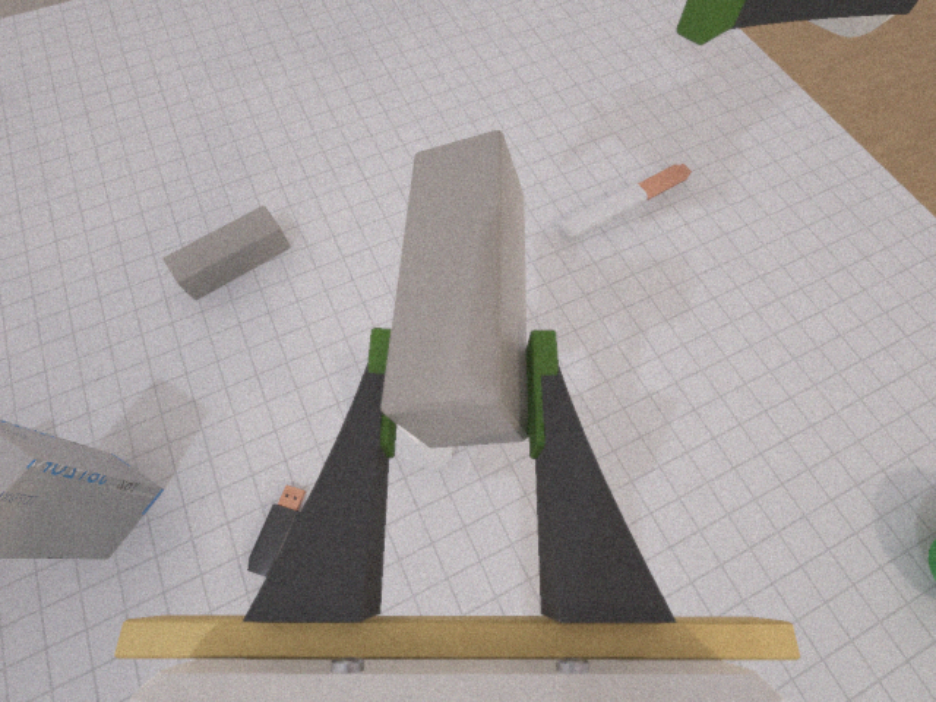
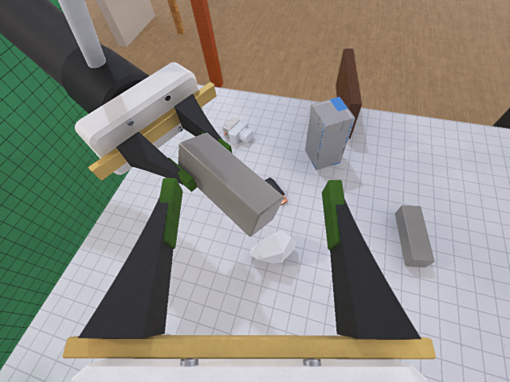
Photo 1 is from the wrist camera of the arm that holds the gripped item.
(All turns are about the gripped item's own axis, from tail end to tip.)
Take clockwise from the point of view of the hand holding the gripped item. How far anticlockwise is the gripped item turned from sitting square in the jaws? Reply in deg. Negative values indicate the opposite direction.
21
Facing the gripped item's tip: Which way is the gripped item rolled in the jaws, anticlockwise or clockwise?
Clockwise
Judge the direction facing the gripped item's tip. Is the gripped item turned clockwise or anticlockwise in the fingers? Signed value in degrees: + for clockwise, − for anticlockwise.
21
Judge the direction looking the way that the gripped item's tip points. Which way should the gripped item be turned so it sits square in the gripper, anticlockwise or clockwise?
Clockwise
